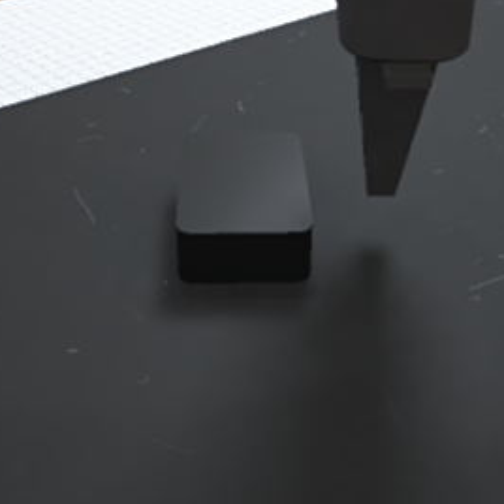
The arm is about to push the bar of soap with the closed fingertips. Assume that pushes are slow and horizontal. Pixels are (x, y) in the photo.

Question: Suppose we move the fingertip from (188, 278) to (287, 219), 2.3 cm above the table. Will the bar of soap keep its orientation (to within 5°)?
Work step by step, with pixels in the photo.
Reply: In the photo, it goes mostly right.
The center of mass is at (242, 202). Projected to the push's height, it's at (242, 186).
The push's line passes below the center of mass.
Pushing right, below the center of mass, turns it counterclockwise.
Answer: No.
